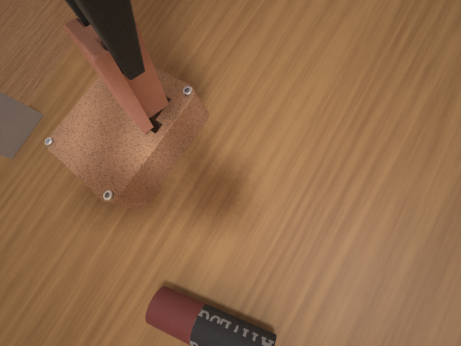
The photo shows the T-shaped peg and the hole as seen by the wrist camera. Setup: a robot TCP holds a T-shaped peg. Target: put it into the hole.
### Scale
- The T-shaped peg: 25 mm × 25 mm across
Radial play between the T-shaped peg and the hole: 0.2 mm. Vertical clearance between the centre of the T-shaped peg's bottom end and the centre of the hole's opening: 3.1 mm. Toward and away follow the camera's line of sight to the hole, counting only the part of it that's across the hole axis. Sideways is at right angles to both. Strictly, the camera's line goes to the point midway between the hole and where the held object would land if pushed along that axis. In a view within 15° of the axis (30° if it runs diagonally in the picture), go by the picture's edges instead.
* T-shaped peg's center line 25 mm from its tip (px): [135, 85]
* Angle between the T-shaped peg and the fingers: 0.0°
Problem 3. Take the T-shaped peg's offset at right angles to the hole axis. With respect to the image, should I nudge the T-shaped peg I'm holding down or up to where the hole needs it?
up
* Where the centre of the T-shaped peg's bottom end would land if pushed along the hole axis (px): [152, 113]
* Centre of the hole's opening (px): [154, 110]
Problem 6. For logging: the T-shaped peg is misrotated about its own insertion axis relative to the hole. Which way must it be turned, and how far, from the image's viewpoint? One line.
counterclockwise 11.9 degrees
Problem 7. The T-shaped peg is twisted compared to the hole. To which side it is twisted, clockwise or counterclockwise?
Clockwise
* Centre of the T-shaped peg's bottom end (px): [149, 111]
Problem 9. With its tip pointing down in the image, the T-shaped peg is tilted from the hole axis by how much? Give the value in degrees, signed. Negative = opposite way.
11.6
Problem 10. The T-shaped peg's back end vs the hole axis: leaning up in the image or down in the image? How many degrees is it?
Up, 11.6°
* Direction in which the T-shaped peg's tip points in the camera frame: [-0.01, 0.33, 0.94]
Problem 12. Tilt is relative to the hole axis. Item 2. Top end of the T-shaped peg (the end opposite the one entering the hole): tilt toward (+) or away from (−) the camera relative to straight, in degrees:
9.5°
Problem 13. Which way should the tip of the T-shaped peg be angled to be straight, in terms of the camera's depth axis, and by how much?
Toward the camera, 9.5°
